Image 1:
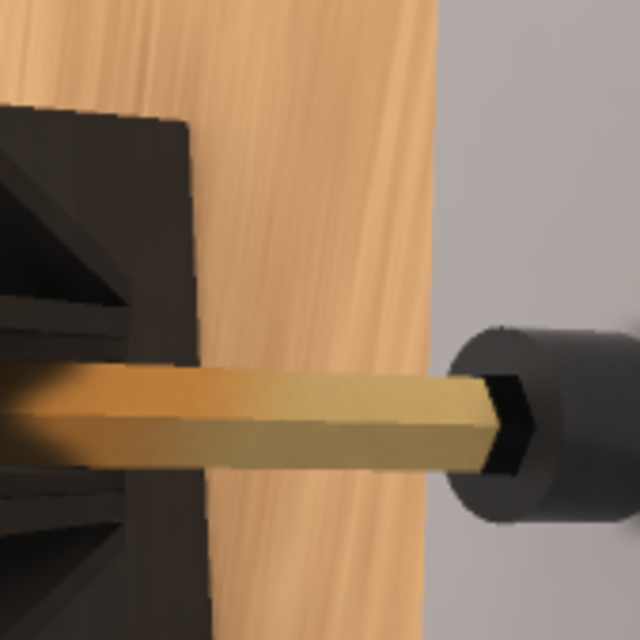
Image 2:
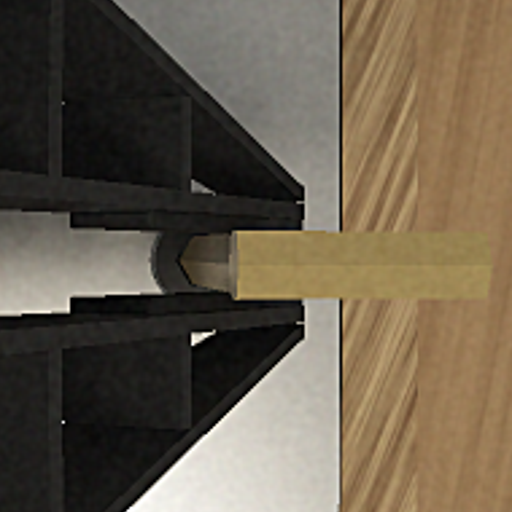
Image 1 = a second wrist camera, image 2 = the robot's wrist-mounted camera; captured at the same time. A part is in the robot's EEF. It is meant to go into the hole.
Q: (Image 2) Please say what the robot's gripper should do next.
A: It's lined up and straight, so guide it straight in.

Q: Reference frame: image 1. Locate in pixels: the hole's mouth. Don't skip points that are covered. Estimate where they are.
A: [498, 425]

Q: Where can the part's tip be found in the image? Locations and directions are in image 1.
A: [469, 424]

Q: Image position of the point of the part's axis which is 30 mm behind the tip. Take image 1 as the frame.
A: [25, 413]

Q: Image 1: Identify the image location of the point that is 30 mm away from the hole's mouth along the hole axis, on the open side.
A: [61, 417]

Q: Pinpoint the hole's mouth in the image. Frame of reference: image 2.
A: [204, 260]

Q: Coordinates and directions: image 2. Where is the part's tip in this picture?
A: [206, 260]

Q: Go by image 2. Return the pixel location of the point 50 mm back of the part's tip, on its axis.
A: [271, 264]

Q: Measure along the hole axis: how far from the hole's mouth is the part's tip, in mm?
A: 2.3 mm

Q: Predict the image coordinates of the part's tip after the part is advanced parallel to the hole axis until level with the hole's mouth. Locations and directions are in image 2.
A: [204, 260]

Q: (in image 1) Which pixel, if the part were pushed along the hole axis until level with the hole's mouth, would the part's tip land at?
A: [499, 425]

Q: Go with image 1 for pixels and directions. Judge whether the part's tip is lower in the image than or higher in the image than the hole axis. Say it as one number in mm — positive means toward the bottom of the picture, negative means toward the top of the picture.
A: 0.0
